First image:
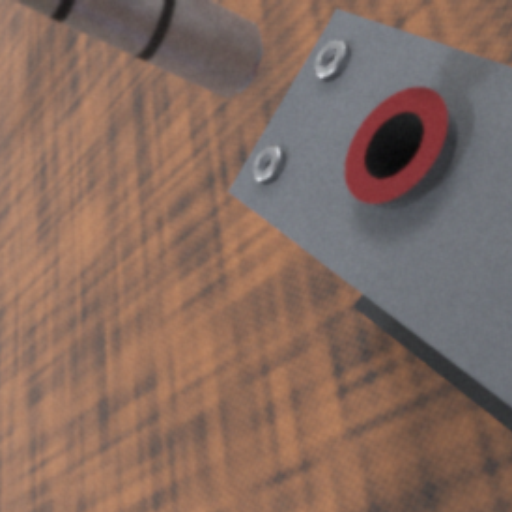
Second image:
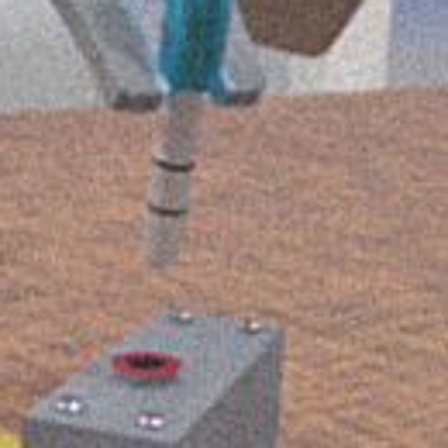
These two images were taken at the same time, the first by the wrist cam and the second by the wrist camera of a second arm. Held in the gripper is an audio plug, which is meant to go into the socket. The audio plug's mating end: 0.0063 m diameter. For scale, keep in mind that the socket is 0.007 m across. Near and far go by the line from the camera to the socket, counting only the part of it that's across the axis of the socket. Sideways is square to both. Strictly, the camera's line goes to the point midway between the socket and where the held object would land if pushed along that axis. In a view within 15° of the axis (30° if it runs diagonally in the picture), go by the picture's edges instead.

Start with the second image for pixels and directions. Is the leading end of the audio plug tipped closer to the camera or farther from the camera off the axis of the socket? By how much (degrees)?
9.8° farther
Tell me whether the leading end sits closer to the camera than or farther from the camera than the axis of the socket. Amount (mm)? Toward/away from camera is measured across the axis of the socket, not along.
2.2 mm closer
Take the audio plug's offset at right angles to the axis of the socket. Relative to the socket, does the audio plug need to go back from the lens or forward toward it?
Back from the lens, 2.2 mm.
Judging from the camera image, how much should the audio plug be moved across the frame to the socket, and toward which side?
1.3 mm toward the left
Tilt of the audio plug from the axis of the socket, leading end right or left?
Left
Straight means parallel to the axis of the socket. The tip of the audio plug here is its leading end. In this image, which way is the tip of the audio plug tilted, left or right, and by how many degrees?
Left, 5.4 degrees
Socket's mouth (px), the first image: [393, 145]
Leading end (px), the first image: [247, 65]
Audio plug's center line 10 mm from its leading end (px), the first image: [147, 16]
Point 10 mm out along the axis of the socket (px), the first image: [329, 95]
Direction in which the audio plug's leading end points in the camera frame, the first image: [0.86, 0.18, 0.47]
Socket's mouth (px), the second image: [146, 363]
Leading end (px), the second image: [159, 259]
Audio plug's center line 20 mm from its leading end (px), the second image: [177, 142]
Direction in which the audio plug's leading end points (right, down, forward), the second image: [-0.11, 0.92, 0.38]
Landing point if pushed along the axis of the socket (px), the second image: [154, 367]
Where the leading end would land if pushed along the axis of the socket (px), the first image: [372, 158]
